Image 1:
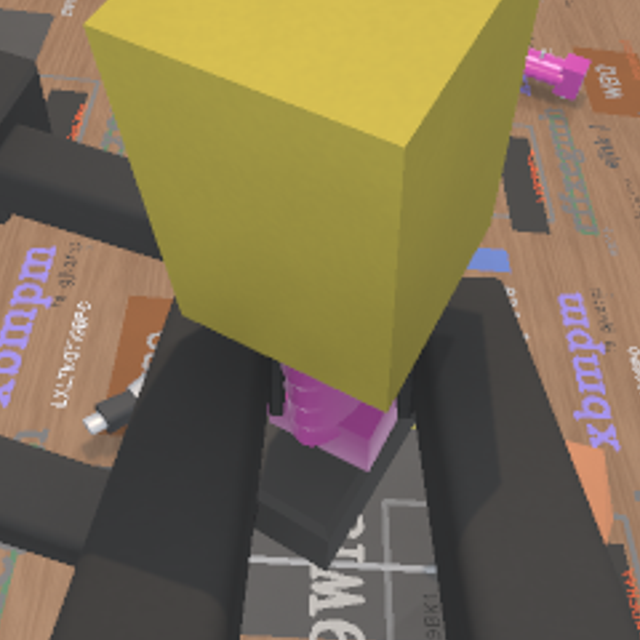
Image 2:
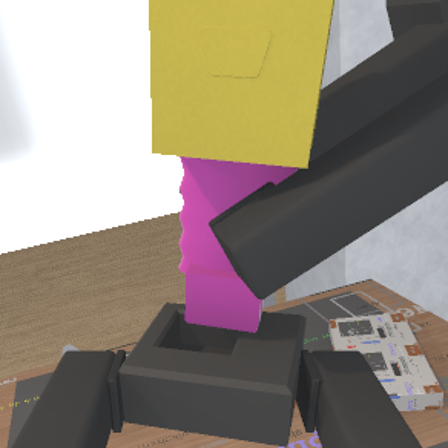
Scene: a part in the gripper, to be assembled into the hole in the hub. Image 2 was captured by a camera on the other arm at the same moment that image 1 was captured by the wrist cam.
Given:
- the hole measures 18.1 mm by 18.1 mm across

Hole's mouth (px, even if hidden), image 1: x=329, y=374
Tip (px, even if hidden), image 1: x=344, y=403
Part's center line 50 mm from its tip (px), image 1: x=338, y=215
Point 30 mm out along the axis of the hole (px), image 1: x=334, y=267
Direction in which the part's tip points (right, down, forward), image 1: [0.03, 0.53, 0.85]
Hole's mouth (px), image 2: x=202, y=330
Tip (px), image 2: x=227, y=311
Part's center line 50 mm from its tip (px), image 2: x=243, y=86
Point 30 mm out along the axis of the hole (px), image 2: x=198, y=209
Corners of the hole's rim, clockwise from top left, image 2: x=178, y=310, x=245, y=316, x=230, y=353, x=156, y=345
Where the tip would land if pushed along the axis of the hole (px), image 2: x=227, y=321
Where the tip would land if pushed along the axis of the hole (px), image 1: x=344, y=412
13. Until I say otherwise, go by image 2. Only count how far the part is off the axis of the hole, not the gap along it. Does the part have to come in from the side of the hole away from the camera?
Yes
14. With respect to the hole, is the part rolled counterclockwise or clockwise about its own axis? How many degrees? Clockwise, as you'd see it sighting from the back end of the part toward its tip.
Counterclockwise, 2°
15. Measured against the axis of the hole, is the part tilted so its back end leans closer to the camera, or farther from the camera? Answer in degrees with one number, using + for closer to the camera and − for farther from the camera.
2
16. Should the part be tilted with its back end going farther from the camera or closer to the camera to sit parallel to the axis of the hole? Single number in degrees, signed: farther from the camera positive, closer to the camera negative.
2
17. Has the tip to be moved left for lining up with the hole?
Yes
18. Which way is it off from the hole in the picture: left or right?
Right
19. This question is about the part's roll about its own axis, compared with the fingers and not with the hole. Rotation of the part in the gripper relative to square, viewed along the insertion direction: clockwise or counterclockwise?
Clockwise
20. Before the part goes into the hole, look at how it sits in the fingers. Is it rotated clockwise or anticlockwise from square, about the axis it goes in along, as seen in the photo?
It's rotated clockwise from square.
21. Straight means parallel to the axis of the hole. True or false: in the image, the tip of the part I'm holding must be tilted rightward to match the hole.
True
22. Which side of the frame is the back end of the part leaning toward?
Right
